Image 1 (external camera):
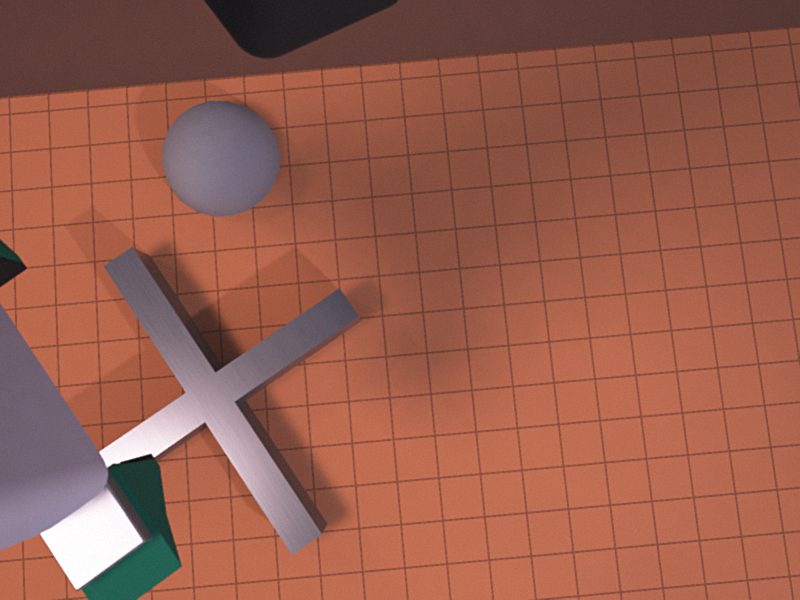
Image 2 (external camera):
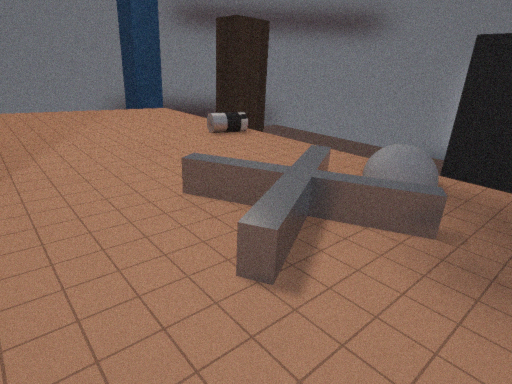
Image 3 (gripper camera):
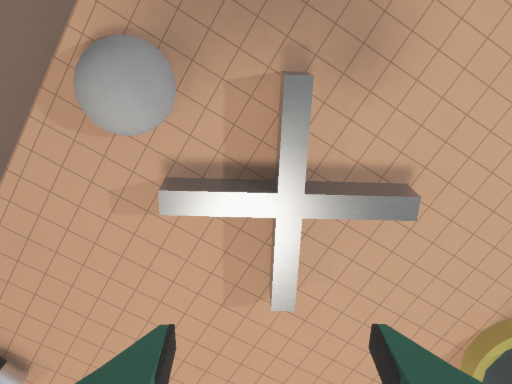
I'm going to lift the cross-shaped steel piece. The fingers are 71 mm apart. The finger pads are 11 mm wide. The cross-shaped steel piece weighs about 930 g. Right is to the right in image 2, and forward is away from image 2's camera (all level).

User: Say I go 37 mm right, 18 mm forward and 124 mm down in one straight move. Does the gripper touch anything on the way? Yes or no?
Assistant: Yes
